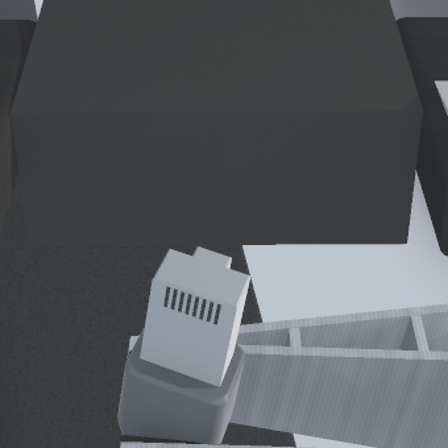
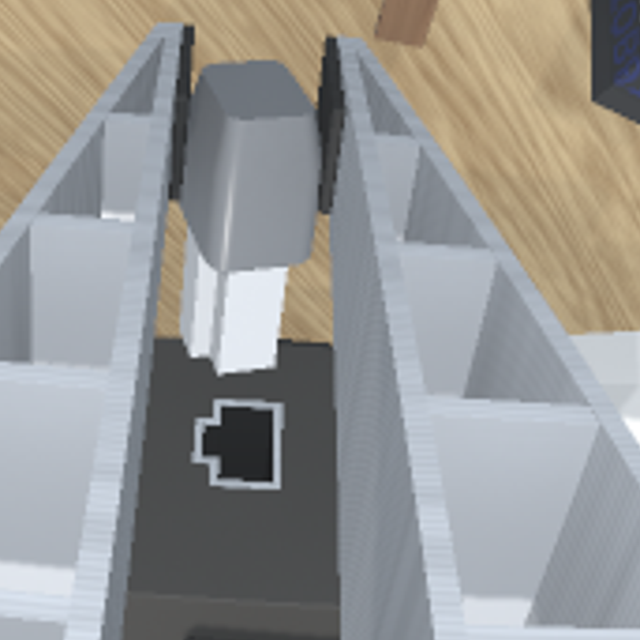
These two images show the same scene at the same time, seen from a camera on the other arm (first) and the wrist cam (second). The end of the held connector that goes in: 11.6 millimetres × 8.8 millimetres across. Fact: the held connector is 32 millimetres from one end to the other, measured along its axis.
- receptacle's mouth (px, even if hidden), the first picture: [192, 169]
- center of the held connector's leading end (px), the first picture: [202, 276]
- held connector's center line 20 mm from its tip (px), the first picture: [182, 381]
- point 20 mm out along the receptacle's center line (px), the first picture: [195, 292]
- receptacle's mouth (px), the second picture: [246, 443]
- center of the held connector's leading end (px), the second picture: [231, 339]
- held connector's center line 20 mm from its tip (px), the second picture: [246, 191]
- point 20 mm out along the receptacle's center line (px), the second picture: [259, 337]
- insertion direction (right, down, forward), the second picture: [0.00, 0.73, 0.69]
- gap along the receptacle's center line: 20.4 mm
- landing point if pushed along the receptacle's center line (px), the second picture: [220, 447]
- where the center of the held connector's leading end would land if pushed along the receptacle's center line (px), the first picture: [200, 152]

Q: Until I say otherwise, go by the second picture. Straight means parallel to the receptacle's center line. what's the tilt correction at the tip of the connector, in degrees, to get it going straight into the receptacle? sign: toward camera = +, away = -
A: -9°

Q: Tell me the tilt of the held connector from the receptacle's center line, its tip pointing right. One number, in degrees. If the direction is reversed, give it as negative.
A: -1

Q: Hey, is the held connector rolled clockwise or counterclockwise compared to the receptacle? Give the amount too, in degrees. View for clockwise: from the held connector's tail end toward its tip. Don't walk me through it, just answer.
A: counterclockwise, 18 degrees

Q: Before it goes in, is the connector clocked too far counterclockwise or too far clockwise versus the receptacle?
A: counterclockwise

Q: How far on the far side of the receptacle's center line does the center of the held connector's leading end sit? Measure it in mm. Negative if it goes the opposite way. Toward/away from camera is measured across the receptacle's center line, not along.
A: -1.1

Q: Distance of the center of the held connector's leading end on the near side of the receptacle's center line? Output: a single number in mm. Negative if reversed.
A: 1.1
